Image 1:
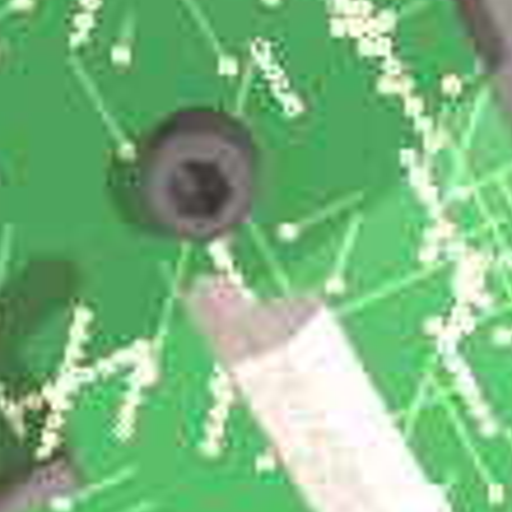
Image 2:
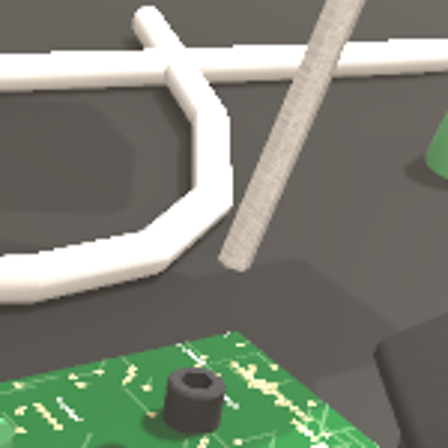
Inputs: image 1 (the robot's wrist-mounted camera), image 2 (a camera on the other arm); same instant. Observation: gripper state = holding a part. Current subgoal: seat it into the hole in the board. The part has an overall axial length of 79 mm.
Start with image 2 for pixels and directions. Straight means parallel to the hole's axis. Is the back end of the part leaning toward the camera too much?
No
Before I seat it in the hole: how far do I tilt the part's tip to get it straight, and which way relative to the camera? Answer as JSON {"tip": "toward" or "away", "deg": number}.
{"tip": "away", "deg": 7}
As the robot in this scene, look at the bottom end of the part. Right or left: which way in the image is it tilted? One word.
left
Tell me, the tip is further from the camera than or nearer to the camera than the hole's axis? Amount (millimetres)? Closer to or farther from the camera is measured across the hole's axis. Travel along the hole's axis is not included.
1 mm nearer
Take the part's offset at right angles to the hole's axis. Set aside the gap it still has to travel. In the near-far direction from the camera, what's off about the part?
It's too near the camera.
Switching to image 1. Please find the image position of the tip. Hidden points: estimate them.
x=212, y=300
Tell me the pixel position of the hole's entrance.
x=198, y=189
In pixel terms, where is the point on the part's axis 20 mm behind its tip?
x=283, y=409
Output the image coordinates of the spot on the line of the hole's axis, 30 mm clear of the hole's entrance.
x=167, y=368
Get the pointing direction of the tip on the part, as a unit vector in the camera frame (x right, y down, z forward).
[-0.30, -0.44, 0.85]
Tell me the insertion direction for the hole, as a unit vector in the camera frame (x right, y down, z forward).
[-0.05, -0.52, 0.85]
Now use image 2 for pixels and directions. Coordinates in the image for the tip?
x=232, y=265
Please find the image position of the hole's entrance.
x=197, y=380
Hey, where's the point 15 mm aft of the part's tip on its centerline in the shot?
x=283, y=147
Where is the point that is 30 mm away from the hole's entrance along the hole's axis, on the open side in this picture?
x=234, y=155
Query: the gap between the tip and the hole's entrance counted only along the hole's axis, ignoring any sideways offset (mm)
17
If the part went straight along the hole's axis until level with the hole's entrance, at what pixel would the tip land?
x=212, y=385
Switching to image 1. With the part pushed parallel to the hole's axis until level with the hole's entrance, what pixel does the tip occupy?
x=226, y=206
